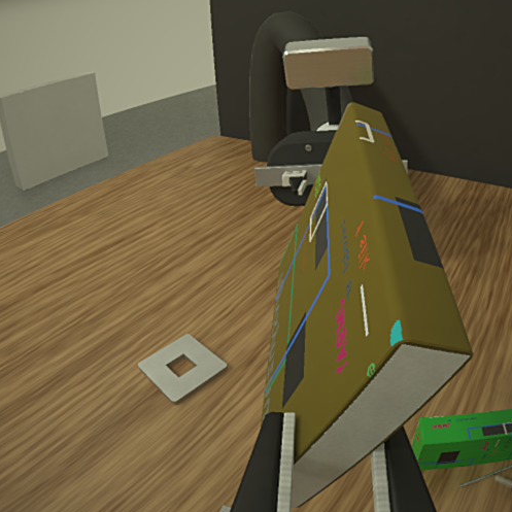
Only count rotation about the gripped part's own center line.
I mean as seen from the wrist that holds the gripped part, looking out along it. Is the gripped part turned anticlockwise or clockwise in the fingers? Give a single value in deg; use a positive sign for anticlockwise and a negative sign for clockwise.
-20
